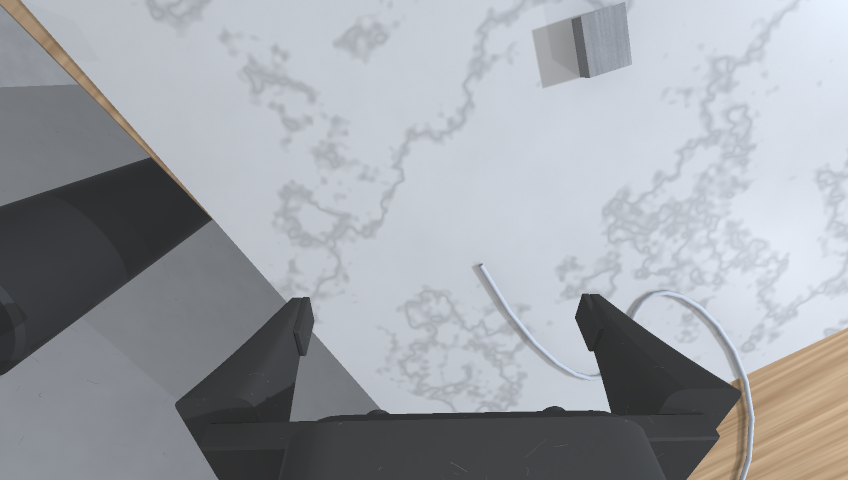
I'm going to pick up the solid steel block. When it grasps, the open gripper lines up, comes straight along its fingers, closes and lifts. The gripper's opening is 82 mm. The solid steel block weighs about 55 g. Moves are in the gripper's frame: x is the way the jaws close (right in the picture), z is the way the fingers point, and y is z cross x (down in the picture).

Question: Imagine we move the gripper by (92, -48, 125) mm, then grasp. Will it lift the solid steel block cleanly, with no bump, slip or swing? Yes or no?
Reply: Yes

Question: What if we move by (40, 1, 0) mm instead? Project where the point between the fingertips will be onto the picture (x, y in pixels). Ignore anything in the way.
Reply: (575, 308)

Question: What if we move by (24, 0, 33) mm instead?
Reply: (504, 242)
